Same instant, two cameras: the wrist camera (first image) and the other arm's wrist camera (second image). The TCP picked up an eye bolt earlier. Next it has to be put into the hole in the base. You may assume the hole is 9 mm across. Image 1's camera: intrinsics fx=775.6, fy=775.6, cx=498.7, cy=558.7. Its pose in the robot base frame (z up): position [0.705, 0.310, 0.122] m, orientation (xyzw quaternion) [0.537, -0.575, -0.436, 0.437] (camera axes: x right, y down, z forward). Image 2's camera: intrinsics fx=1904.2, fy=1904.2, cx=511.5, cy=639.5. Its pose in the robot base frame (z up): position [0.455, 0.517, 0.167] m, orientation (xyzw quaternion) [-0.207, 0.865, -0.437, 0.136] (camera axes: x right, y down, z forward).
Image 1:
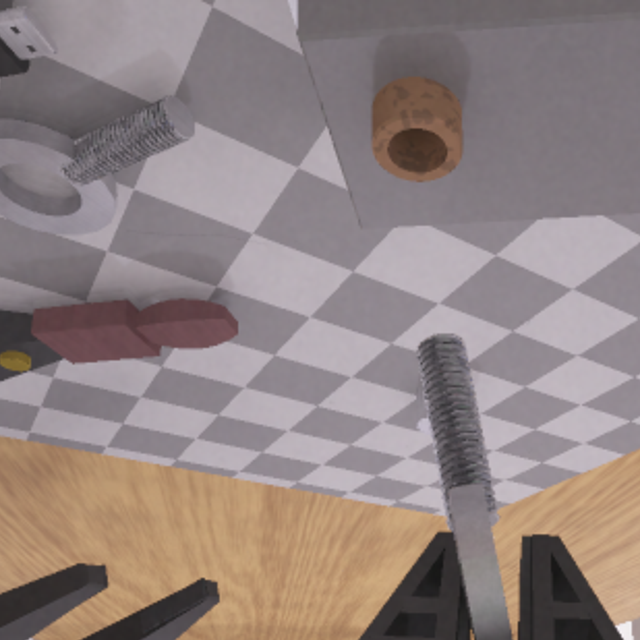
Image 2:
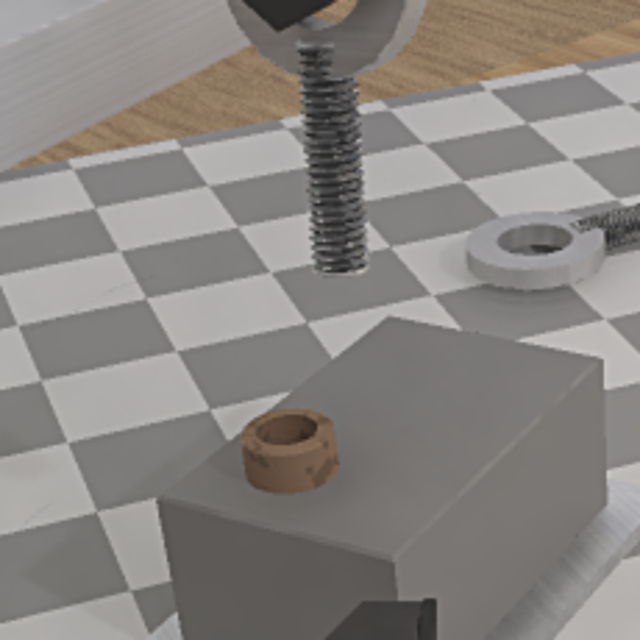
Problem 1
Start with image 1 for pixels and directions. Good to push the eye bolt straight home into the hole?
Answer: Not yet. Swing the eye bolt's back end 8 degrees left and 4 degrees to the far side, pivoting on its tip. Shift the eye bolt 3.1 mm left and 11.2 mm to the near side. Then slide it straight in.
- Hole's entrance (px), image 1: [417, 151]
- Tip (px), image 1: [440, 346]
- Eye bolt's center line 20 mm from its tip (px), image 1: [462, 461]
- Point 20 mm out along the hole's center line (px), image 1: [418, 268]
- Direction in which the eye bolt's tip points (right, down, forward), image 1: [-0.18, -0.94, 0.29]
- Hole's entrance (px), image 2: [286, 429]
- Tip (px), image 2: [341, 270]
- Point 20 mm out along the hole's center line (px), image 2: [269, 303]
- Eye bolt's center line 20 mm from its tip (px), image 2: [330, 119]
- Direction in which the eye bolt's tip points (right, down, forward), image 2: [0.03, 0.89, 0.45]
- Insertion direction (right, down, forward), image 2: [0.05, 0.81, 0.58]
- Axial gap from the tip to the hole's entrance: 26.3 mm
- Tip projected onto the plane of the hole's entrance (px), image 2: [360, 439]
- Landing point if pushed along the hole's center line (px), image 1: [438, 202]
